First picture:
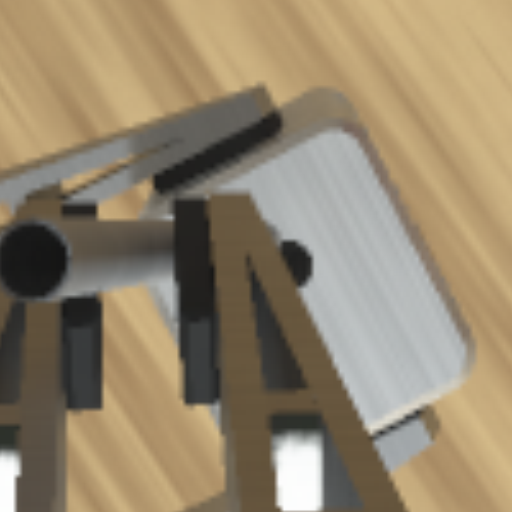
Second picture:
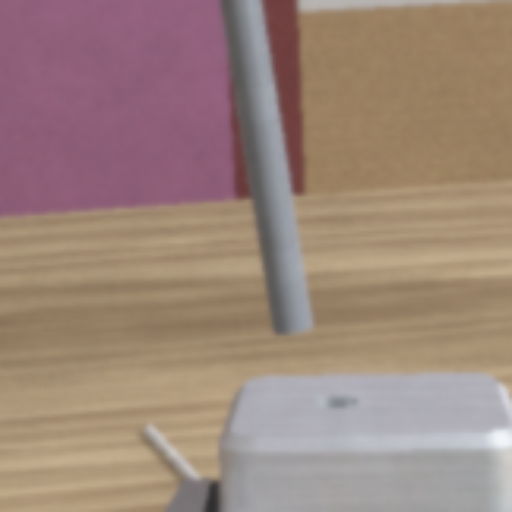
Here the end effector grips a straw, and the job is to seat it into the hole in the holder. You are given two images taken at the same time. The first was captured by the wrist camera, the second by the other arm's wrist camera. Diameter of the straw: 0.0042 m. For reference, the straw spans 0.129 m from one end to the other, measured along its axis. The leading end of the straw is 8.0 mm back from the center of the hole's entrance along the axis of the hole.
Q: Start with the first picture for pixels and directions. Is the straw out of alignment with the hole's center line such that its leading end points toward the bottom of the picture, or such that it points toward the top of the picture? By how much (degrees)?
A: down, 6 degrees
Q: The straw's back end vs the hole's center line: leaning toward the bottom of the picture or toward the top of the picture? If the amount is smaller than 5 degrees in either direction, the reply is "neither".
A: up
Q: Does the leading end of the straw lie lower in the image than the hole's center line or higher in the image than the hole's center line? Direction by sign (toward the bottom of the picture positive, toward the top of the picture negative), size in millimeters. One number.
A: -3.3
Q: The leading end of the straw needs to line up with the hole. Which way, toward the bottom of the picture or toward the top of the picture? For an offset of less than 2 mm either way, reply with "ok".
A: down
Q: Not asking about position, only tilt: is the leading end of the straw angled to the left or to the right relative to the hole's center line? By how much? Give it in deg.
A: right, 5 degrees
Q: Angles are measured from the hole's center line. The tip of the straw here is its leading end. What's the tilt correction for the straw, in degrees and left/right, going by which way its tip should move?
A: 5° left
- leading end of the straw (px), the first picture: [259, 241]
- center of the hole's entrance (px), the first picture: [289, 265]
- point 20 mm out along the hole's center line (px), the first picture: [291, 293]
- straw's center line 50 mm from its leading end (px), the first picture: [203, 246]
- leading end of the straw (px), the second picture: [292, 329]
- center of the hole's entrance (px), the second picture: [335, 401]
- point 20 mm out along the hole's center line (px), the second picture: [333, 213]
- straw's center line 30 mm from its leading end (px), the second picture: [247, 47]
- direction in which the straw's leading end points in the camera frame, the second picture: [0.15, 0.99, 0.07]
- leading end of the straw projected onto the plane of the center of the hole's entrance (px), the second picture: [294, 405]
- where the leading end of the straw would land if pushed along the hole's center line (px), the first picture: [259, 232]
